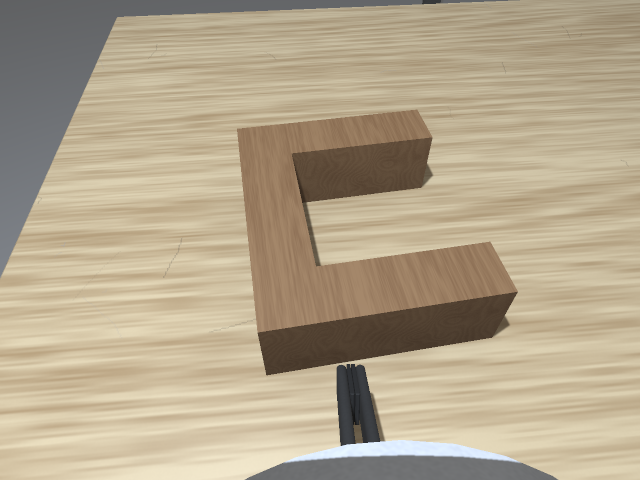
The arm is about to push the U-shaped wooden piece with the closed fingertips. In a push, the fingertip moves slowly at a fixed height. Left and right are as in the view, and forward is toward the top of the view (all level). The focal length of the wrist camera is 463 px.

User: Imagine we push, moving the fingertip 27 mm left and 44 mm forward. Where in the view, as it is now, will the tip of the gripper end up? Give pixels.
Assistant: [277, 271]

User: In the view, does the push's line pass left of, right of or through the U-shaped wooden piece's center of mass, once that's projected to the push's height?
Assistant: Left of it

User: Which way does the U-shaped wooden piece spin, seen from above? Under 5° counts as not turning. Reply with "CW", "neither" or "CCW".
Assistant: CW

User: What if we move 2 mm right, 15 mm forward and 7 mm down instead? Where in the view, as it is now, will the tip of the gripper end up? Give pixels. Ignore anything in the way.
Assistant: [353, 347]

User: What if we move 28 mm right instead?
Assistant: [434, 377]
